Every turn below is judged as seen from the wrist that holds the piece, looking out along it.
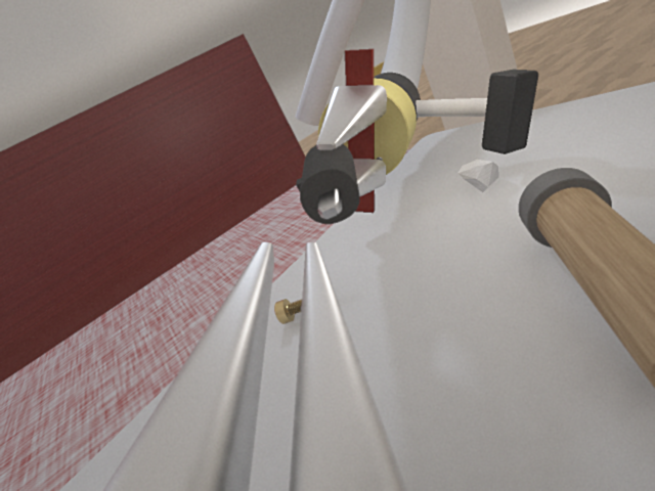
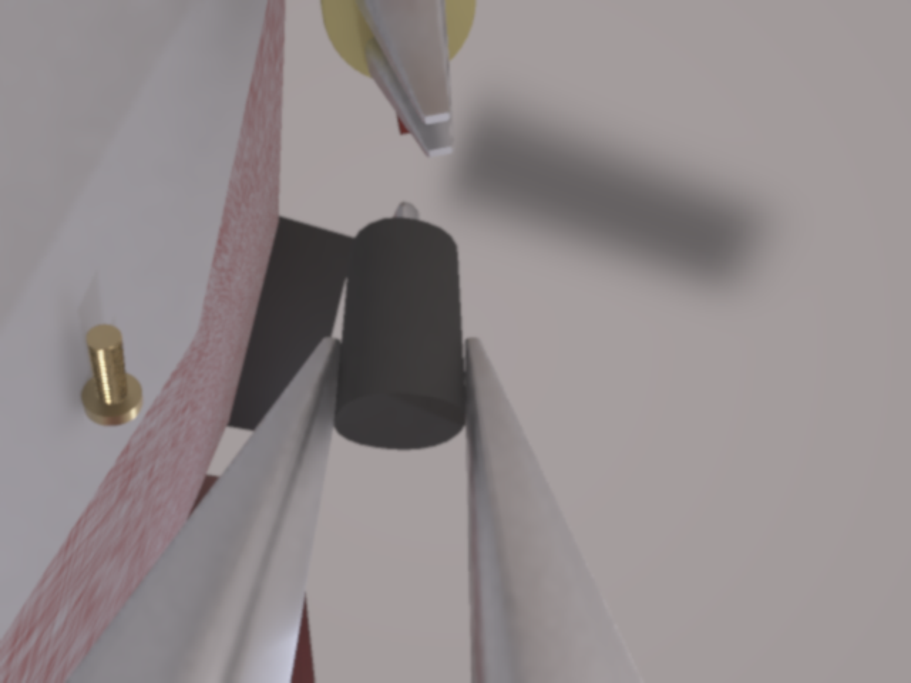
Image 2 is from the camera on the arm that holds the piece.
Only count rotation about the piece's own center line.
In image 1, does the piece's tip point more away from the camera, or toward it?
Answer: Toward
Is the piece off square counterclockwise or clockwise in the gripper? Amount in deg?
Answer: Clockwise, 22.1°
